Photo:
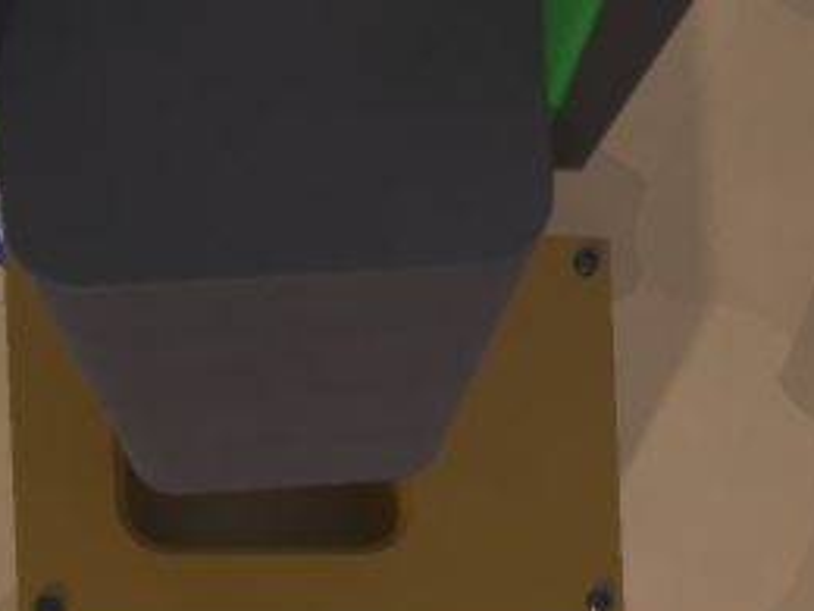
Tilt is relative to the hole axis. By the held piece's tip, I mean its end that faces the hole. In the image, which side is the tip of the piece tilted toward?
Right

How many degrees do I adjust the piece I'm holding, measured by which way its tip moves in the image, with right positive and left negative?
-7°

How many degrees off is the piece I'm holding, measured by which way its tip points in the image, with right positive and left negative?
7°

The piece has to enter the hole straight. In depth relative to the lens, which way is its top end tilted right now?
Toward the lens

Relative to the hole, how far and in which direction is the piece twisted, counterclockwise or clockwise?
It's twisted 2° counterclockwise.

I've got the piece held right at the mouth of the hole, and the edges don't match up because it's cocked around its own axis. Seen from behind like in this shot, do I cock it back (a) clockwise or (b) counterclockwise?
a

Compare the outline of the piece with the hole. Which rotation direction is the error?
Counterclockwise

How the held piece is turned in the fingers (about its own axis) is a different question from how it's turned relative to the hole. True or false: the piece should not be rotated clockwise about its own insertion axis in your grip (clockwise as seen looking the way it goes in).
False

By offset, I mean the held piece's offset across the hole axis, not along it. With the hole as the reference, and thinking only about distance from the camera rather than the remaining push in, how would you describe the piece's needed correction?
Closer to the camera
